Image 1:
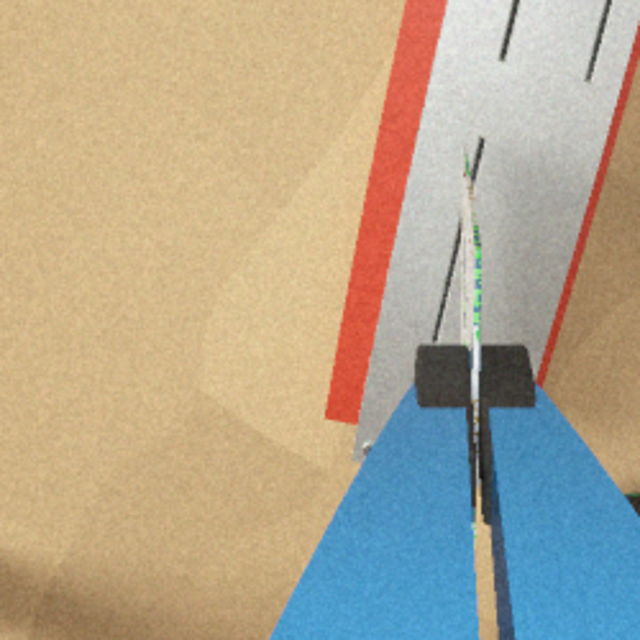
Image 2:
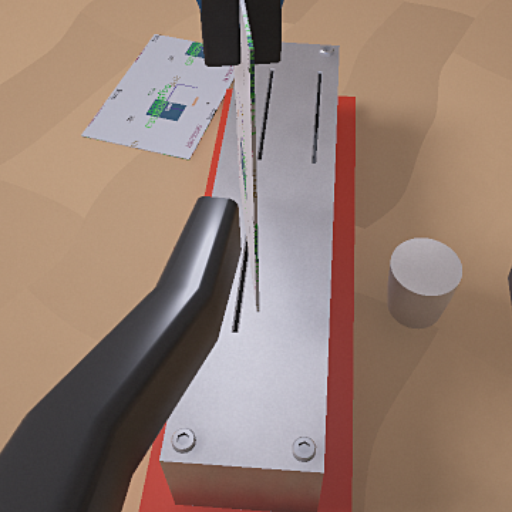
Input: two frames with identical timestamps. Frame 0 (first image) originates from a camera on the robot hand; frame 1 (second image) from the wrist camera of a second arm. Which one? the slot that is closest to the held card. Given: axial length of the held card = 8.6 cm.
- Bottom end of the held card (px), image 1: [463, 257]
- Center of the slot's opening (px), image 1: [457, 245]
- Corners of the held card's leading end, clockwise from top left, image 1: [462, 149], [466, 149], [463, 358], [460, 358]
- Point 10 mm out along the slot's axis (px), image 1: [457, 259]
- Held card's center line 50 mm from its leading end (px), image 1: [468, 337]
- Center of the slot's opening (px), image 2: [245, 258]
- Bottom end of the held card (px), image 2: [248, 243]
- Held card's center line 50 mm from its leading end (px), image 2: [243, 114]
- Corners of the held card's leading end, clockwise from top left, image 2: [239, 188], [242, 187], [259, 308], [256, 308]
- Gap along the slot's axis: 8.2 mm
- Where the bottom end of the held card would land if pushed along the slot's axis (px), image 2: [249, 258]
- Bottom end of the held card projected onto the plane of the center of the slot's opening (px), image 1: [462, 246]

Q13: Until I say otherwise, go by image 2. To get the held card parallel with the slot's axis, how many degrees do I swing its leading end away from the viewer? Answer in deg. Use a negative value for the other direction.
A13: 3.6

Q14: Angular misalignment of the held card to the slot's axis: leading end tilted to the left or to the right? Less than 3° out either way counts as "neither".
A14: neither

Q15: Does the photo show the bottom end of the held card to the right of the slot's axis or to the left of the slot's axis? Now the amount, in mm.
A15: Right, 1.3 mm

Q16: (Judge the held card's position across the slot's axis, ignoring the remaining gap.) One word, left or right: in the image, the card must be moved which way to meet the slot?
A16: left

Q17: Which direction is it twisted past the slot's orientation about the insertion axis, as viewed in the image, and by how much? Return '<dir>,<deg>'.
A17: counterclockwise,12.1

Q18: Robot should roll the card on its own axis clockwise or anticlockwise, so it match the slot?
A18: clockwise

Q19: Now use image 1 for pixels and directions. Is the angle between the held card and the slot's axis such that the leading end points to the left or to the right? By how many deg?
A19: Left, 0.7°

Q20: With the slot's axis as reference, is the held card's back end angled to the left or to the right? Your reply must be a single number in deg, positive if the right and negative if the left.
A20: 0.7
